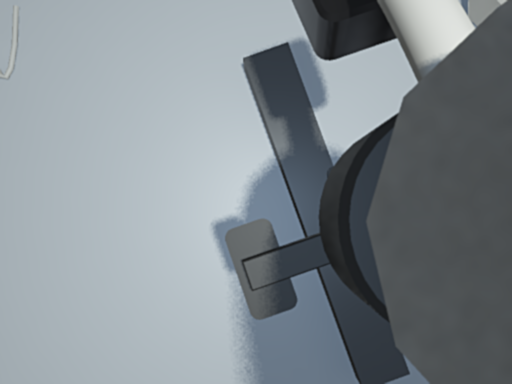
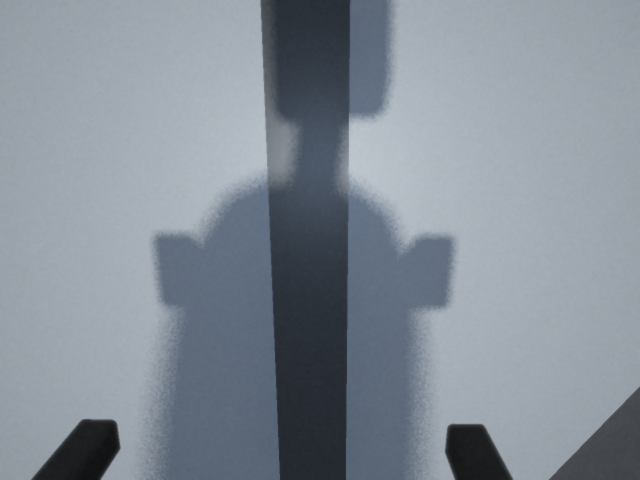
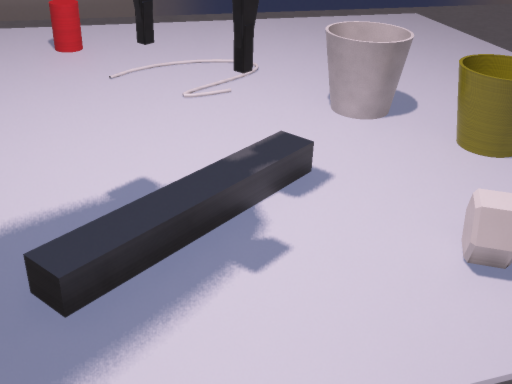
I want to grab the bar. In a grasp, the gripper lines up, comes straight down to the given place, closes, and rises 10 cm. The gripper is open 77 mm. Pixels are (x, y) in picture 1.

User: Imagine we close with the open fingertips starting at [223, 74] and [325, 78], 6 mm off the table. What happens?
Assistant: It swings in the fingers, since they grip too far from its center of mass.
